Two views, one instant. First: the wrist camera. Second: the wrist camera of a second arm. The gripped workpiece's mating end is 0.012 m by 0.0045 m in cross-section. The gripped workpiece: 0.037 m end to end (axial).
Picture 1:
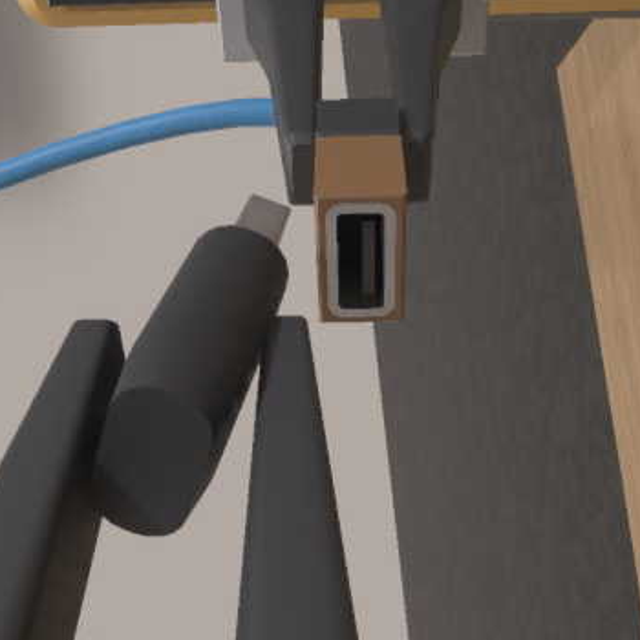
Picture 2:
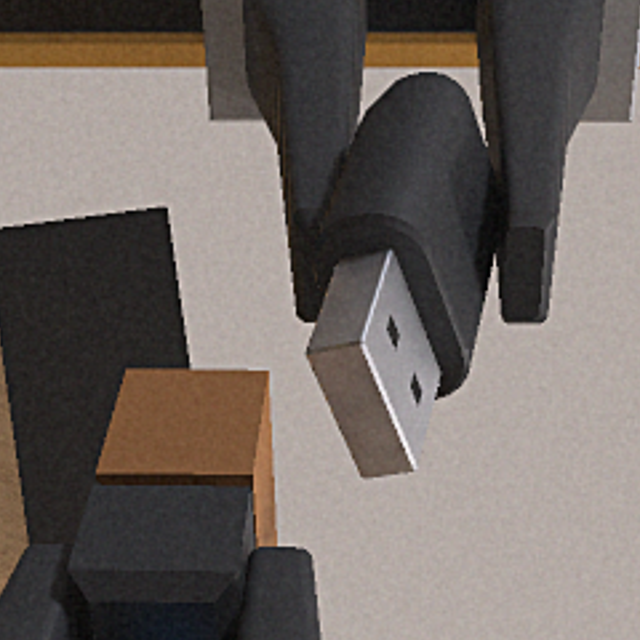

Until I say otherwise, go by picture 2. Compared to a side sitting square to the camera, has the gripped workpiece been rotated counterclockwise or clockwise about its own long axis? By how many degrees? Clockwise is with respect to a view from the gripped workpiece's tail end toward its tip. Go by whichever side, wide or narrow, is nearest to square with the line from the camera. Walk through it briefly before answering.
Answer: Across its tip, its midline runs from (333, 419) to (391, 409)
Square to the camera, that would run from (332, 405) to (392, 423)
So it's rolled about 33° clockwise
Answer: 33° clockwise
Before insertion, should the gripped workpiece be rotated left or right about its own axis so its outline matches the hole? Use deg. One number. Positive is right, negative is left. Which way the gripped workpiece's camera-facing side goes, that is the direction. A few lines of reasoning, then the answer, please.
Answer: Across its tip, its midline runs from (333, 419) to (391, 409)
Matched to the hole, that would run from (331, 411) to (393, 417)
So it's rolled about 19° left
Answer: 19
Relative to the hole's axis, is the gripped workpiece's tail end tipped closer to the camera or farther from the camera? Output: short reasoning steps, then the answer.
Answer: Tip at (362, 414)
30 mm back along its center line: (427, 194)
If it were straight, that would be at (372, 229)
The difference has a component of 44.8 px closer to the camera
At about 10.92 px/mm, that's 44.8 / 10.92 = 4.1 mm
Its tail end leans asin(4.1 / 30) = 8° that way, so its tip points farther from the camera
Answer: closer
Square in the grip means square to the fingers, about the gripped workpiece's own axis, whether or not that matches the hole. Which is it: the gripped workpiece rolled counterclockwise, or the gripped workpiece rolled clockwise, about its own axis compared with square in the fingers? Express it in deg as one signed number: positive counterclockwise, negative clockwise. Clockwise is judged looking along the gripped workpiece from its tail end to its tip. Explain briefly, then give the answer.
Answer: Across its tip, its midline runs from (333, 419) to (391, 409)
Square in the fingers, that would run from (331, 411) to (393, 418)
So it's rolled about 20° clockwise
Answer: -20
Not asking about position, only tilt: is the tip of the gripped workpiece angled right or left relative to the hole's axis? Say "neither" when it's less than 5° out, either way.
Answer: left
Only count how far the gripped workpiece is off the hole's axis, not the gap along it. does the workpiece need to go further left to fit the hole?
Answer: yes
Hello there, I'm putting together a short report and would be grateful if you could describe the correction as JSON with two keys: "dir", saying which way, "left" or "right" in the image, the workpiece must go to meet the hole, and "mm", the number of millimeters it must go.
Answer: {"dir": "left", "mm": 10.5}
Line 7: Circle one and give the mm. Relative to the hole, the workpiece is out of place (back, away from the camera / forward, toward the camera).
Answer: Forward, toward the camera, 5.2 mm
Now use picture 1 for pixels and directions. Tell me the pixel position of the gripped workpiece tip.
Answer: (256, 247)
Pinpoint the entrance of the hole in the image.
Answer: (361, 262)
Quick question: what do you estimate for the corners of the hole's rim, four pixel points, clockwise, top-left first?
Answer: (336, 213), (384, 212), (384, 308), (338, 308)
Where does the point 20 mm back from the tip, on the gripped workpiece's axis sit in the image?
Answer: (207, 346)
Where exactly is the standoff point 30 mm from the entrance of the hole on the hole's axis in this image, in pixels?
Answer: (367, 456)
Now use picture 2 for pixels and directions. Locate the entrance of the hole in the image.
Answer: (206, 471)
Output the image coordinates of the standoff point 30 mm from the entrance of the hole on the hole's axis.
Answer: (244, 277)
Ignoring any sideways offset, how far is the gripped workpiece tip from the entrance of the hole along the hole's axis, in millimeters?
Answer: 2.1 mm
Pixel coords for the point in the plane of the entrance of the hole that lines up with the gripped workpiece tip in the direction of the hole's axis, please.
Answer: (361, 430)
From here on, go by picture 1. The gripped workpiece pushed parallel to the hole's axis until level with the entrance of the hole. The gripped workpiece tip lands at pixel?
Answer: (257, 236)
